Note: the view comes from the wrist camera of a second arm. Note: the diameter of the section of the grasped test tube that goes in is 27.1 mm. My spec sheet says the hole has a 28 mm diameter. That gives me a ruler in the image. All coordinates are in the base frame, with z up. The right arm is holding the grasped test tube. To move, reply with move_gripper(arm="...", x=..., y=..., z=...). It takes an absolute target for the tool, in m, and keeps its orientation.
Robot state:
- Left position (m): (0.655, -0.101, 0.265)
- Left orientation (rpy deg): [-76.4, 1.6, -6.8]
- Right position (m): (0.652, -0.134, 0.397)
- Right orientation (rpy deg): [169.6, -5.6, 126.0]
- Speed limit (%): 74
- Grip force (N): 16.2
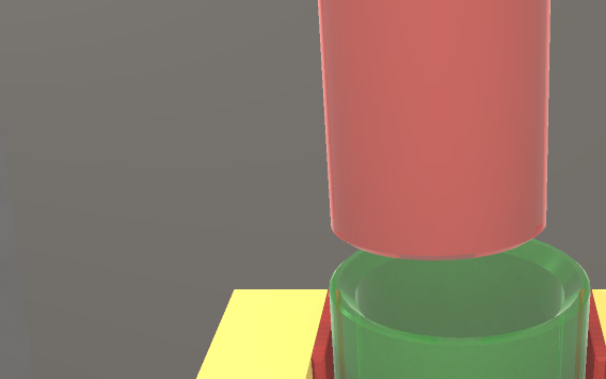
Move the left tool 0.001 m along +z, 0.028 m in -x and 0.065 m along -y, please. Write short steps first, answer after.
Now at (0.655, -0.101, 0.265)
Move by (-0.028, -0.065, 0.001)
x: 0.655 - 0.028 = 0.627
y: -0.101 - 0.065 = -0.166
z: 0.265 + 0.001 = 0.266
Answer: move_gripper(arm="left", x=0.627, y=-0.166, z=0.266)

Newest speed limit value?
74%
